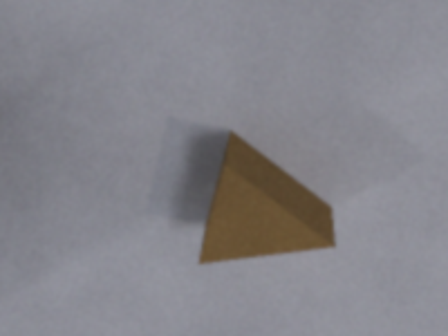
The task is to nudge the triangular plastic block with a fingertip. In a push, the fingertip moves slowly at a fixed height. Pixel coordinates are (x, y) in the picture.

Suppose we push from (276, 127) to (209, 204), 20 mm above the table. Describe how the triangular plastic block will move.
It slides, and turns counterclockwise by about 60° (seen from above).
